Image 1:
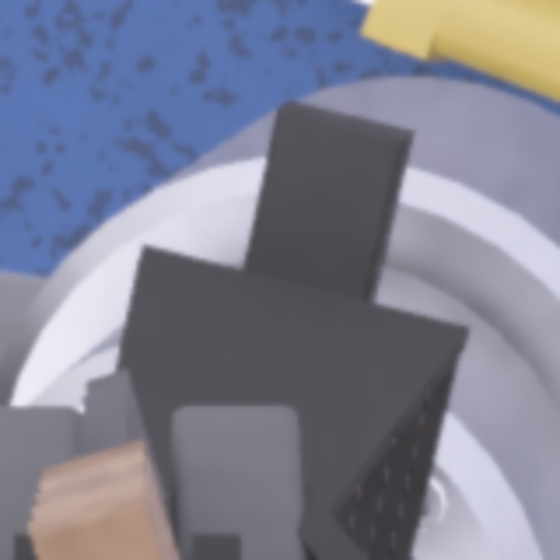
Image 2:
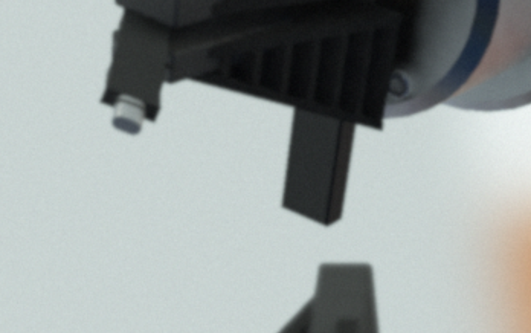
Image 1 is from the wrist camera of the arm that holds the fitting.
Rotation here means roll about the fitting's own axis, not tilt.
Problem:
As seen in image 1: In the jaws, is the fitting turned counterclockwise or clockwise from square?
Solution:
Counterclockwise

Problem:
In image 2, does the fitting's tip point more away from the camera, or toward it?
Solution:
Toward
